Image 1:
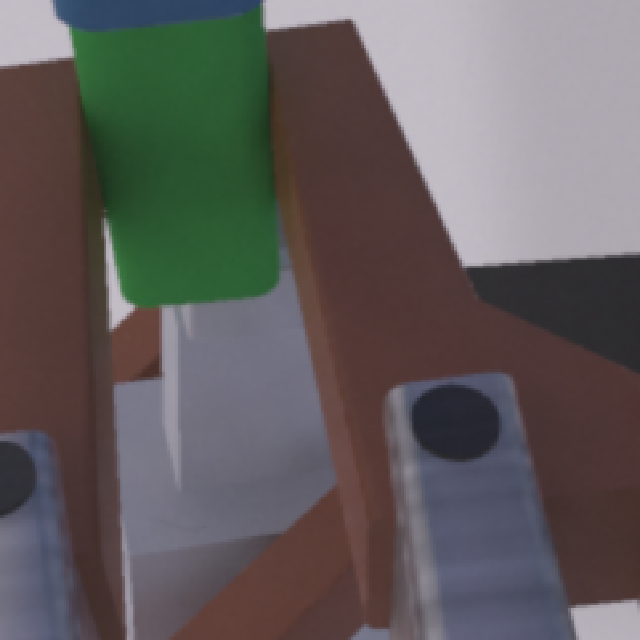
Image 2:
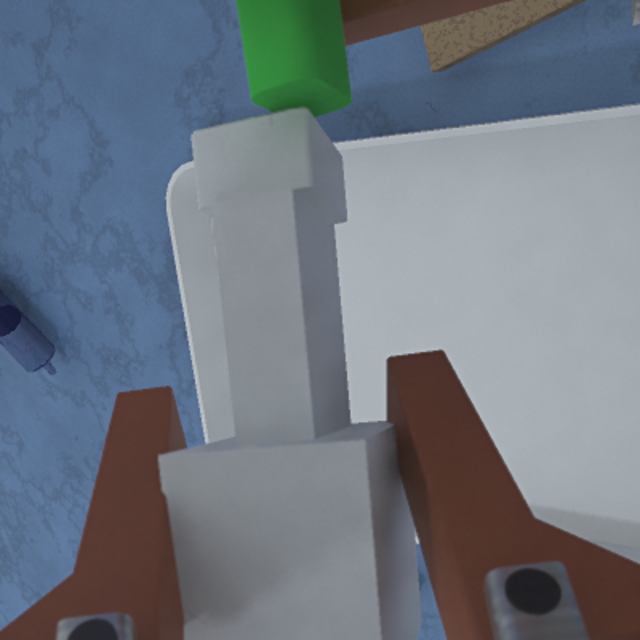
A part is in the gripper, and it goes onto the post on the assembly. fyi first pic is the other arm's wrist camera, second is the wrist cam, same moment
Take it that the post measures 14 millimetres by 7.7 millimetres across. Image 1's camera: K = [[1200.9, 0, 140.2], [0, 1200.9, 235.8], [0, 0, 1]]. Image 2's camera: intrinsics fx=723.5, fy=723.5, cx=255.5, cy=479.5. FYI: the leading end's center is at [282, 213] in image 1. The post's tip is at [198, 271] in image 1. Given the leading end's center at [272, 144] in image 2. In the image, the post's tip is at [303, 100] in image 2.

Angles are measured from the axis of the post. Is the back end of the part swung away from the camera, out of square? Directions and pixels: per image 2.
No
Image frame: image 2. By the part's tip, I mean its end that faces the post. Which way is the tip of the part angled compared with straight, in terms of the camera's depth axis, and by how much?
Away from the camera, 5°
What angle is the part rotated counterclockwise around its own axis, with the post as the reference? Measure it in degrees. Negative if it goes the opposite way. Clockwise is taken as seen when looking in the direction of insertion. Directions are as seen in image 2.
-9
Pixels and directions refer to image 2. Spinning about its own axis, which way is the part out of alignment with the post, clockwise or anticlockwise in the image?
It's out clockwise.
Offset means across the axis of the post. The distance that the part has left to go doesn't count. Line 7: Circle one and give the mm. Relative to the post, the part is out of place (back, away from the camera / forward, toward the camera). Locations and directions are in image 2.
Back, away from the camera, 10.3 mm
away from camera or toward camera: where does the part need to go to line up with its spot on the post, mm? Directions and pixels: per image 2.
toward camera, 10.3 mm
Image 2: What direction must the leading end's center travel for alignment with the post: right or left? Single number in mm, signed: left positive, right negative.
-4.2
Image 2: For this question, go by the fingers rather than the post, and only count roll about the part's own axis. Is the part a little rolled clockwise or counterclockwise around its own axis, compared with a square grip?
counterclockwise
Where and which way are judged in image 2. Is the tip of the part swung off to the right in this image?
Yes.
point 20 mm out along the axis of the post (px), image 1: [217, 414]
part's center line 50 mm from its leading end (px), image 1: [259, 515]
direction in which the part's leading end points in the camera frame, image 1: [-0.03, -0.72, -0.70]
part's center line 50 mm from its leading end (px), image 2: [309, 546]
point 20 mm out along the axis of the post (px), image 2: [330, 291]
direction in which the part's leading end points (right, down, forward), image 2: [-0.10, -0.99, -0.11]
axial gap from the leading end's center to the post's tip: 1.3 mm
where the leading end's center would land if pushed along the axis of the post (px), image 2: [270, 133]
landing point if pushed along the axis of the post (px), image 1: [281, 203]
